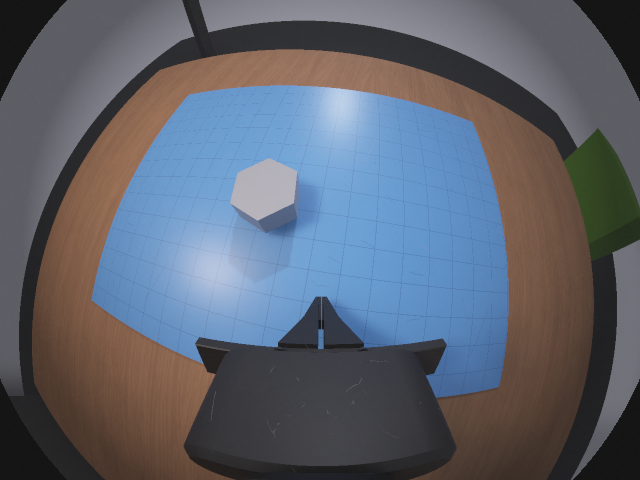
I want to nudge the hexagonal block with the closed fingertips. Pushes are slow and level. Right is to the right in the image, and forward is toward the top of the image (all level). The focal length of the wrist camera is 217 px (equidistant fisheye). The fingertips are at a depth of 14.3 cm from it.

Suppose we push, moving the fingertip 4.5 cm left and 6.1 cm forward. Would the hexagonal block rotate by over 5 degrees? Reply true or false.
true
